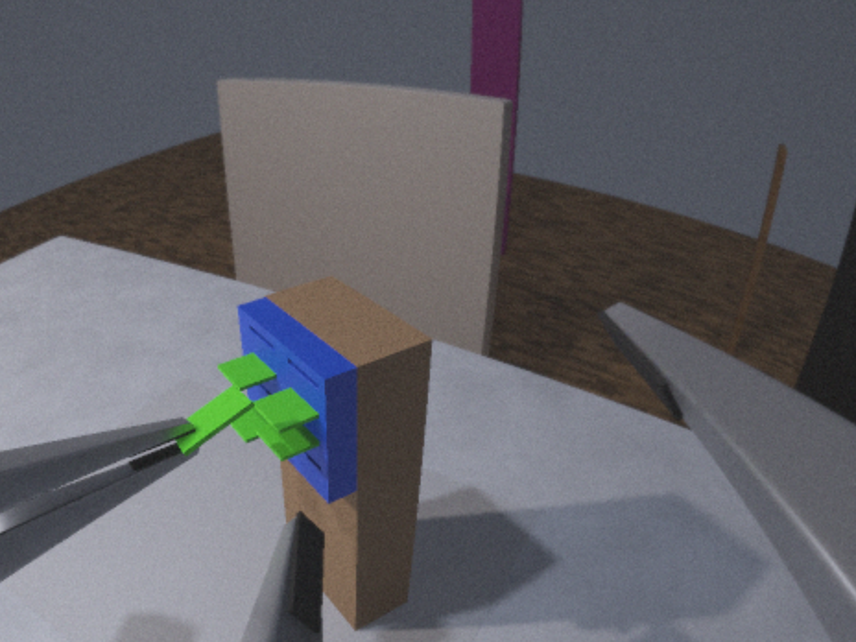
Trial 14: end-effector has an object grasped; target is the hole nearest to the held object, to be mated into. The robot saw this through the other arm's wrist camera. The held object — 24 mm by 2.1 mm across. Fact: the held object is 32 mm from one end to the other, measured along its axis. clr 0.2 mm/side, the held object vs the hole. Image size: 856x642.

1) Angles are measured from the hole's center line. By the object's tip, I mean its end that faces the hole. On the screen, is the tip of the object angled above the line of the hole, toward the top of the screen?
Yes
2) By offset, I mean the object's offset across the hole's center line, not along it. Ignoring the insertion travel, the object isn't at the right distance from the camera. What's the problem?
It's too close to the camera.
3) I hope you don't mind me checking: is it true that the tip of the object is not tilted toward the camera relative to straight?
No
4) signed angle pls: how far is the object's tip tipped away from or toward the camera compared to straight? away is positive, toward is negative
-13°
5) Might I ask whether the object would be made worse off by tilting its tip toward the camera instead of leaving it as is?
Yes
